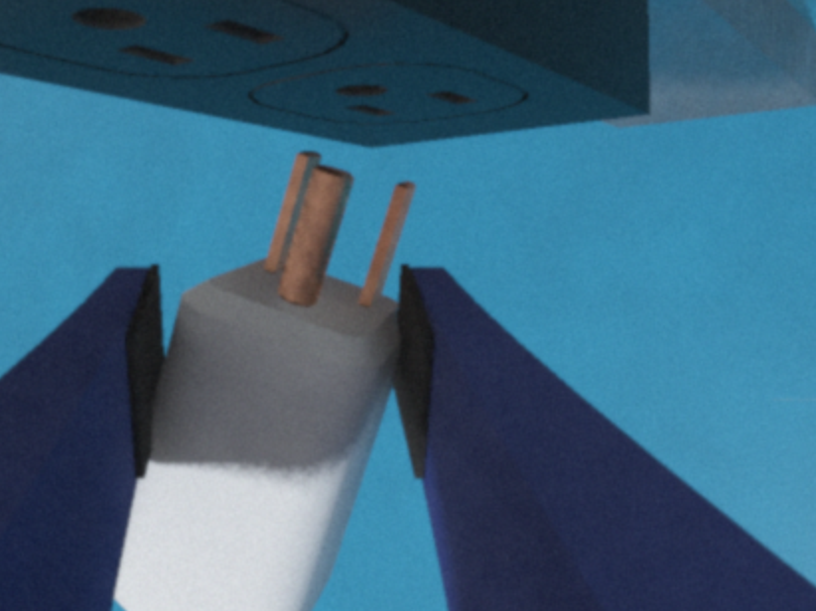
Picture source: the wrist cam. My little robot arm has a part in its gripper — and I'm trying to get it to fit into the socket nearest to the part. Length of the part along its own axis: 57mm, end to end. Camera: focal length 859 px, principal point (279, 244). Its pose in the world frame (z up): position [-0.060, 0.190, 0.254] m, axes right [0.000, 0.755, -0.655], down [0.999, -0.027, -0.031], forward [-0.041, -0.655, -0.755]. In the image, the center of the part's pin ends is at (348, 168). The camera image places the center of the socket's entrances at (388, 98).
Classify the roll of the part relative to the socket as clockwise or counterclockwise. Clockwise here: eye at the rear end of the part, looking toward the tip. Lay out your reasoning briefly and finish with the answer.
Across its tip, its midline runs from (292, 150) to (405, 186)
Matched to the socket, that would run from (304, 151) to (395, 185)
So it's rolled about 24° clockwise
So: clockwise
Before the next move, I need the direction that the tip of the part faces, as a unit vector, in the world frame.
[-0.93, 0.36, 0.00]
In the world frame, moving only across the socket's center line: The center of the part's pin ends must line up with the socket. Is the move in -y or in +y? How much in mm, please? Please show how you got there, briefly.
Move right ≈ 4.9 mm, along [0.00, 0.82, -0.57]
Move away from the camera ≈ 9.7 mm, along [0.00, -0.57, -0.82]
y: 4.9 × 0.82 + 9.7 × -0.57 = -1.5 mm
So: -y, 1.5 mm
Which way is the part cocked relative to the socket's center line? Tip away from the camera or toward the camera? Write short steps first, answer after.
If it were straight, the part would be seen about 83° from end-on
It's seen about 95° from end-on
Its rear end leans 95 - 83 = 12° away from the camera, so its tip points toward the camera
So: toward
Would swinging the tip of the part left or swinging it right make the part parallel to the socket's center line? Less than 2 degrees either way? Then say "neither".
left
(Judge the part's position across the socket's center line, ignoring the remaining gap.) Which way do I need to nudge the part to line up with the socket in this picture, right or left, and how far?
Right, 4.9 mm
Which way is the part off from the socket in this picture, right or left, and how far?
Left, 4.9 mm
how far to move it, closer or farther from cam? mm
farther, 9.7 mm
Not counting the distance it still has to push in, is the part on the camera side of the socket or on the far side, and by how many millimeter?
On the camera side, 9.7 mm.
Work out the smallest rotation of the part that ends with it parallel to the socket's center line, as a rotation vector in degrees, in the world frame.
[0, 0, 21]
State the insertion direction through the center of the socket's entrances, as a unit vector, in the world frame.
[-1.00, 0.00, 0.00]
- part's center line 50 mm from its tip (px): (236, 539)
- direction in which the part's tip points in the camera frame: [0.27, -0.94, -0.20]
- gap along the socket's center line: 10.2 mm
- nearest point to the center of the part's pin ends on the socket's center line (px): (388, 177)
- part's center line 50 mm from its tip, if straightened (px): (349, 600)
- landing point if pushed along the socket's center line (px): (347, 82)
